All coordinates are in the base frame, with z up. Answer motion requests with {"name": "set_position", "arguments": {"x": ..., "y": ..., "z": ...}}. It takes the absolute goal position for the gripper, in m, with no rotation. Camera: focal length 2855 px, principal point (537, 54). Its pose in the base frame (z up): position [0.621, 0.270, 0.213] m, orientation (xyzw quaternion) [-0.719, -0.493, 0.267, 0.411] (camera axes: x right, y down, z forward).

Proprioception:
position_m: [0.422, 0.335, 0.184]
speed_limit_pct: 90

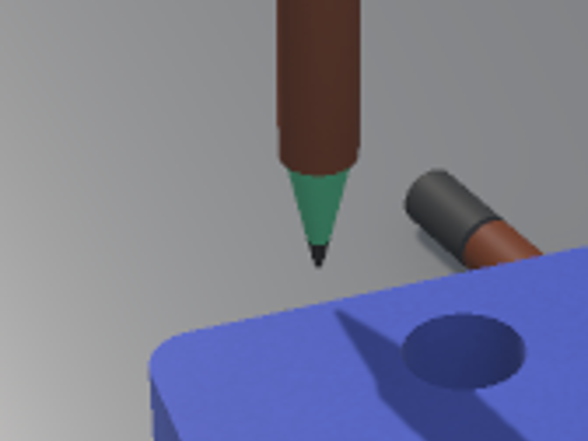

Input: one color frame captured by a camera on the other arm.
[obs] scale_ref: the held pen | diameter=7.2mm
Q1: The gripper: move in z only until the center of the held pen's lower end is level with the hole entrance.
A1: {"name": "set_position", "arguments": {"x": 0.422, "y": 0.335, "z": 0.181}}
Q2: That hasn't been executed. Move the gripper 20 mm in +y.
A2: {"name": "set_position", "arguments": {"x": 0.422, "y": 0.355, "z": 0.184}}
